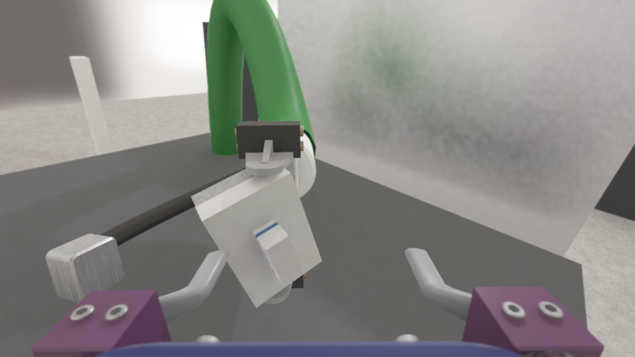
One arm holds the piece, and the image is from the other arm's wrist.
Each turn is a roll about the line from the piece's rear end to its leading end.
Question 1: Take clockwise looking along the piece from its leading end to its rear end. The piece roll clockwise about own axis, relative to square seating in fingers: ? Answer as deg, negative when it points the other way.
-19
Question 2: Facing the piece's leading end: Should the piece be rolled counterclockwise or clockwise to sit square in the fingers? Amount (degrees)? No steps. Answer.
clockwise, 19°
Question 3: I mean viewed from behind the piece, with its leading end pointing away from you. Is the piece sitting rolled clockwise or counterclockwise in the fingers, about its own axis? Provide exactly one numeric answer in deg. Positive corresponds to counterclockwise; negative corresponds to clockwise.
-19
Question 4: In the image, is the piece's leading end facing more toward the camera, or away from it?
toward
